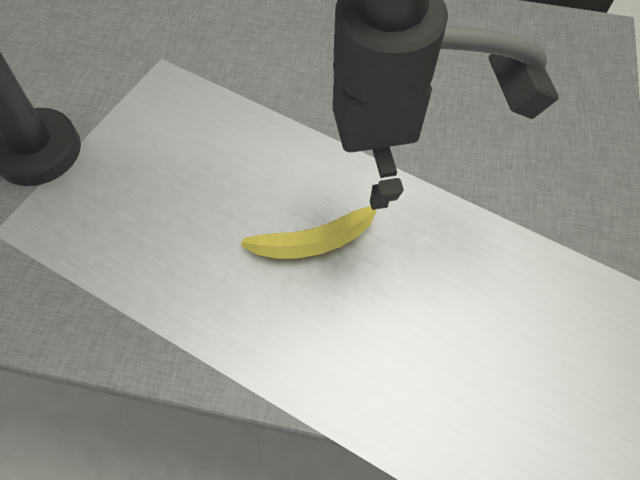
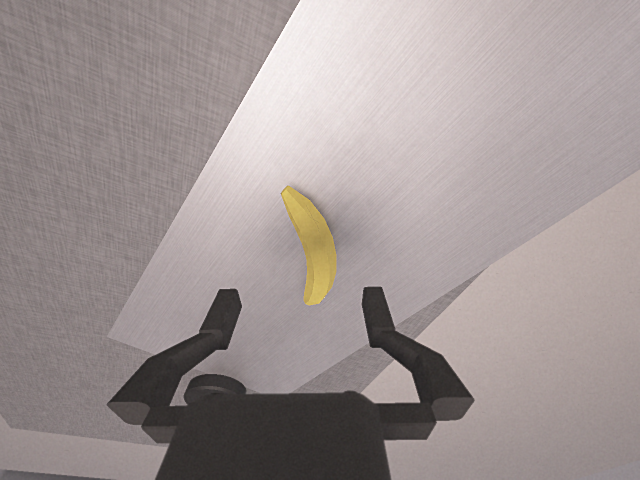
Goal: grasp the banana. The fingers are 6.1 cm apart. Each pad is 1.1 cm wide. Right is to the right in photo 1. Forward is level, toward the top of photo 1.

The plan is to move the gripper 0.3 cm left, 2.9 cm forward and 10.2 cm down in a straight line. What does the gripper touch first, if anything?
The banana
